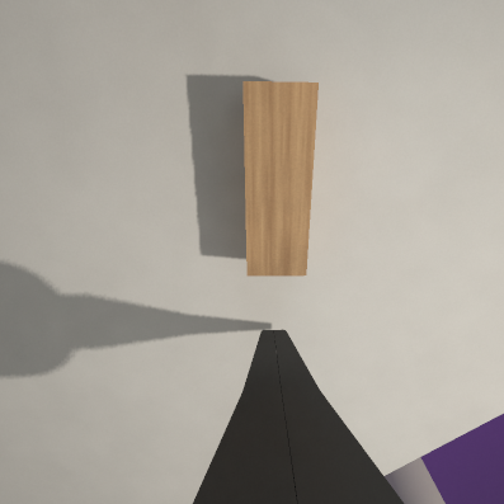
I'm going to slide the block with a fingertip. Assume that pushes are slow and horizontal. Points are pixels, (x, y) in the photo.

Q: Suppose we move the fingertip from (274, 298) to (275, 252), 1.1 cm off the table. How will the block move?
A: It slides along with almost no turn.
